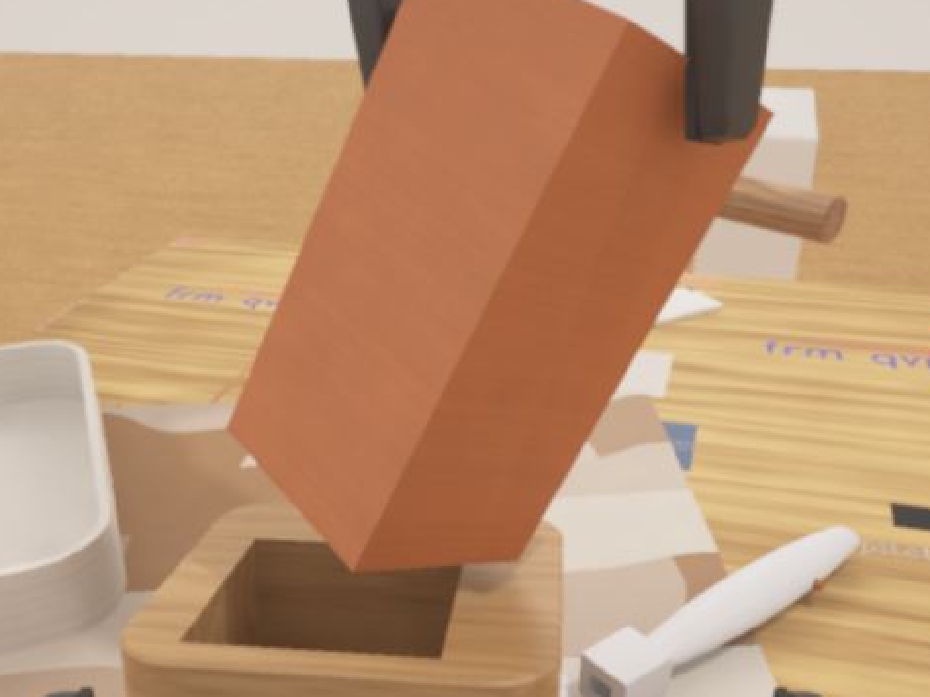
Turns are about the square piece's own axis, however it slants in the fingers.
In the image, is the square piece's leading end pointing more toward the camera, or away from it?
away
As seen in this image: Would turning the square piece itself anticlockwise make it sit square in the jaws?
yes
